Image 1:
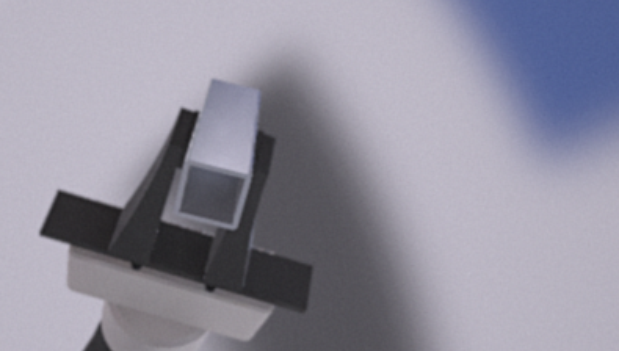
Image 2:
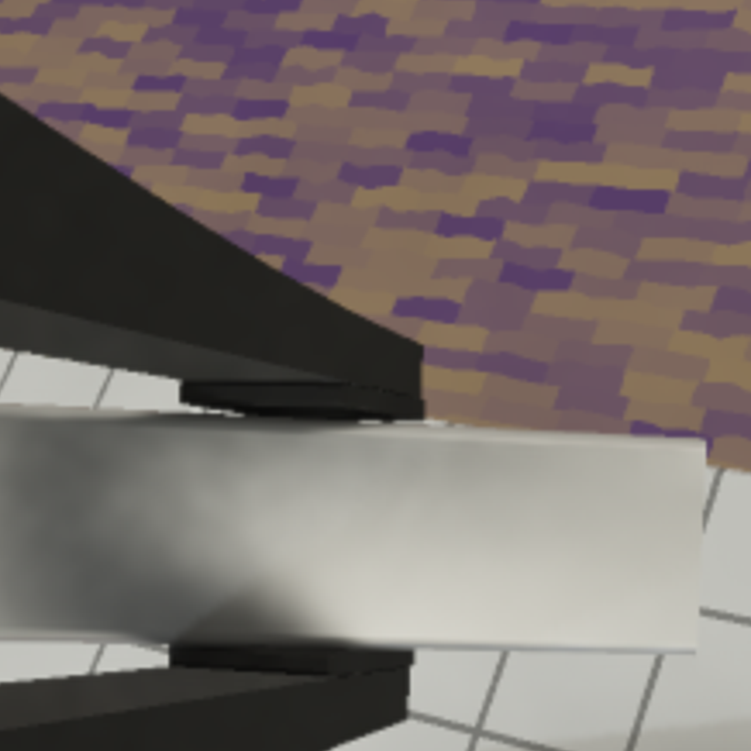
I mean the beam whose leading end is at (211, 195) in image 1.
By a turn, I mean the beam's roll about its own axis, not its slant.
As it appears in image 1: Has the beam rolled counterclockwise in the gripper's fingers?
Yes
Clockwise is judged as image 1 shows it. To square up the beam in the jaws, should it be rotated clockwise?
Yes
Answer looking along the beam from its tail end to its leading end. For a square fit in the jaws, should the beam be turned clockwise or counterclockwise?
Counterclockwise
